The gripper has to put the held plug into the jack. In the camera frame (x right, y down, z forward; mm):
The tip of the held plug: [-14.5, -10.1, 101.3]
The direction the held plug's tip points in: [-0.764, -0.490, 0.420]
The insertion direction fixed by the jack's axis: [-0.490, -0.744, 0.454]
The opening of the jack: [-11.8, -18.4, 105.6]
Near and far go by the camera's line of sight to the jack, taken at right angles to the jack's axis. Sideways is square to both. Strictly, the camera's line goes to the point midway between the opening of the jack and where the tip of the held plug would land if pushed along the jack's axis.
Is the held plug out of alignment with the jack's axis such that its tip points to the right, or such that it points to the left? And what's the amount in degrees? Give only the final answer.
Left, 21.6°
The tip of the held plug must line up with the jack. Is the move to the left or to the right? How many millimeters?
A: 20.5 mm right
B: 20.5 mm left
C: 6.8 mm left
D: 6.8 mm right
D
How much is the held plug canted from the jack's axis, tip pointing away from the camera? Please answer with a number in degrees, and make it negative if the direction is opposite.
0.7
